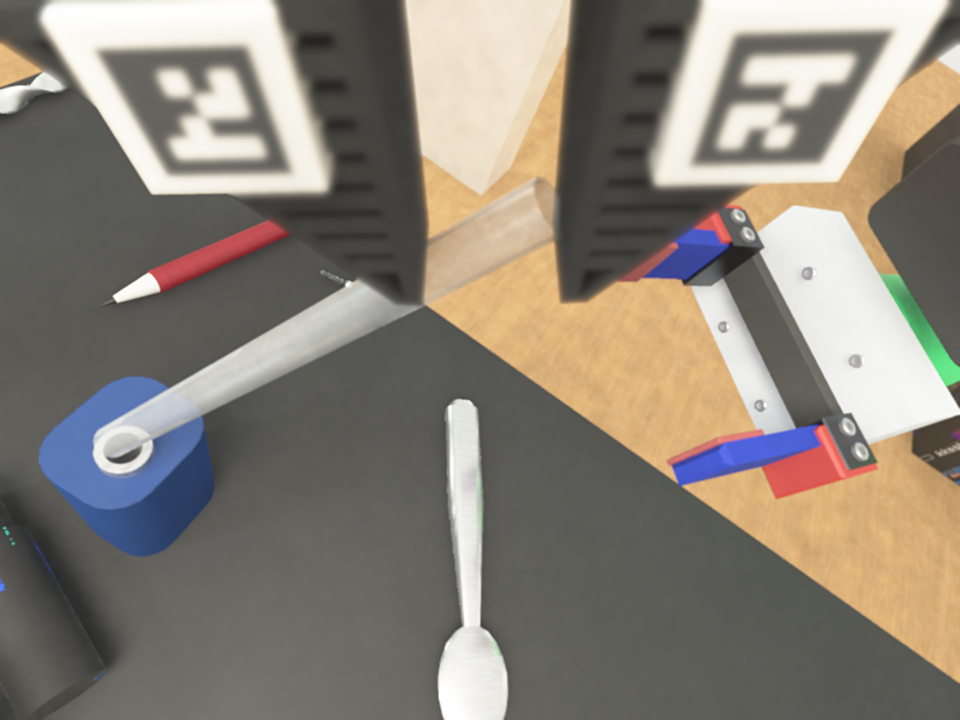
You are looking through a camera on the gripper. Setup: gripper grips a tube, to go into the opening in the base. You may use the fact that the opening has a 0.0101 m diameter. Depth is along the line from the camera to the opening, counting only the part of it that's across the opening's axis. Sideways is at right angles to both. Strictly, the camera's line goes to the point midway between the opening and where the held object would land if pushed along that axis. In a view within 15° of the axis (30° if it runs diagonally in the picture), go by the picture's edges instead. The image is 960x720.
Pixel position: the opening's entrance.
[123, 448]
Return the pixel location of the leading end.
[111, 441]
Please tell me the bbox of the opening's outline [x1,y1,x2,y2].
[103, 432, 142, 464]
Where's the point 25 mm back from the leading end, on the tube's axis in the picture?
[155, 417]
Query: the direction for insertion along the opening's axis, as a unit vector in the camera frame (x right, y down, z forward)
[-0.31, 0.50, 0.81]
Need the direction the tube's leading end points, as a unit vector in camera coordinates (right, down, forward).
[-0.78, 0.30, 0.55]
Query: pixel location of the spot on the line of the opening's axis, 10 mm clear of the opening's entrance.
[116, 434]
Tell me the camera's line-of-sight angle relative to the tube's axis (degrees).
24
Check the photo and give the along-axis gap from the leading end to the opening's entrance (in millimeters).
16.4
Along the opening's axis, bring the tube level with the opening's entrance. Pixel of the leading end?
[123, 463]
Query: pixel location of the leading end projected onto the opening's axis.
[111, 424]
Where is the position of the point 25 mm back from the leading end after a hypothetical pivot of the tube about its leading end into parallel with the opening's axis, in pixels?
[89, 398]
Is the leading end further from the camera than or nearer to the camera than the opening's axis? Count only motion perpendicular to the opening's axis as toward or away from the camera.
nearer
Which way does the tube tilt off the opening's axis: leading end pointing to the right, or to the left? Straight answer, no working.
left
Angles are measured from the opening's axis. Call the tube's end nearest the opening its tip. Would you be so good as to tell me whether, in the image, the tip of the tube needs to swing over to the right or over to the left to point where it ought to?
It needs to swing 24° over to the right.
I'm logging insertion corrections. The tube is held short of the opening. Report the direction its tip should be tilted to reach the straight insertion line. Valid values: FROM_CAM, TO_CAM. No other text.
TO_CAM
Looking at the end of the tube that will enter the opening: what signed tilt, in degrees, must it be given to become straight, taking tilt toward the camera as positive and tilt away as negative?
23°
